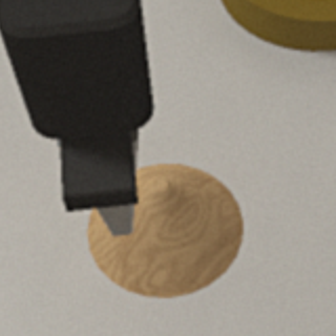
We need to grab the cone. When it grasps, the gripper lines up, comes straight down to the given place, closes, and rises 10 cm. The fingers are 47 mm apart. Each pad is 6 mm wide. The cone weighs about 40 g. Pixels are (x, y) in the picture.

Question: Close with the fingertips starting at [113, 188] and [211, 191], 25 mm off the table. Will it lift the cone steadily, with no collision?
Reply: No
